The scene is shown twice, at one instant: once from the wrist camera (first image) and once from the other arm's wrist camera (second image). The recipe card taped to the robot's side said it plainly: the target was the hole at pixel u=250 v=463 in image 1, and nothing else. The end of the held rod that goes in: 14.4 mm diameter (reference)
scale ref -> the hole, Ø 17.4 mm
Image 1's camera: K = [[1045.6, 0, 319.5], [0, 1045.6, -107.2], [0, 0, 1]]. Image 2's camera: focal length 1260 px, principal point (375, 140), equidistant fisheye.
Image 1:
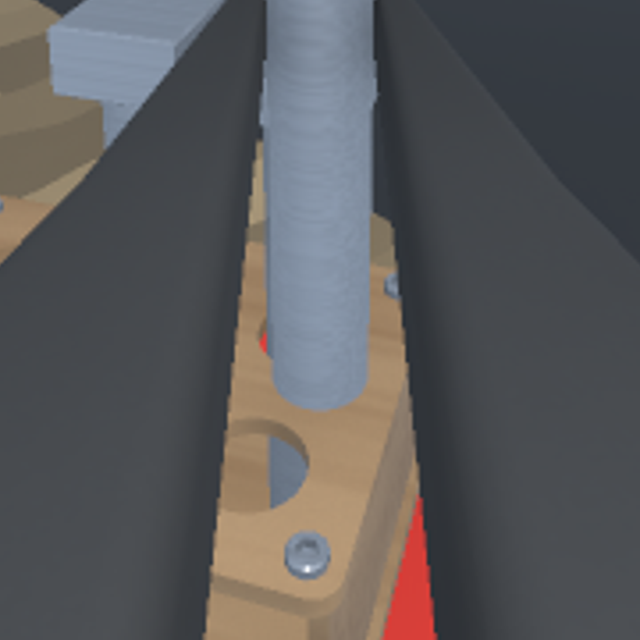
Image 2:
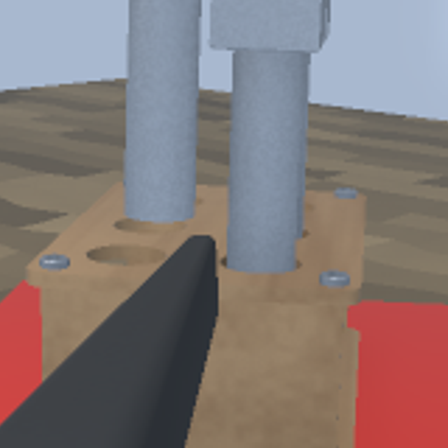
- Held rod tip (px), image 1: (320, 373)
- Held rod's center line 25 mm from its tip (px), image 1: (320, 230)
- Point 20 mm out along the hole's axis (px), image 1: (247, 351)
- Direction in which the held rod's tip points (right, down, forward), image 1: [0.00, 0.96, 0.29]
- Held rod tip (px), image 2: (159, 214)
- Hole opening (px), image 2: (126, 254)
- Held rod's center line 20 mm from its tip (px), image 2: (161, 117)
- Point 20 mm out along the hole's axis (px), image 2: (127, 162)
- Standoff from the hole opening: 11.1 mm
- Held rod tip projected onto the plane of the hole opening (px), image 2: (158, 267)
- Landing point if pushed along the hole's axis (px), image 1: (320, 432)
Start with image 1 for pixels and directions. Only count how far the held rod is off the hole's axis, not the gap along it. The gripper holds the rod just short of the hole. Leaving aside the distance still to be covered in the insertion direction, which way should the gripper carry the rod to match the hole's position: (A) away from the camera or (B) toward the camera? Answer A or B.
B
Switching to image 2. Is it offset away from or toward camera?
Toward
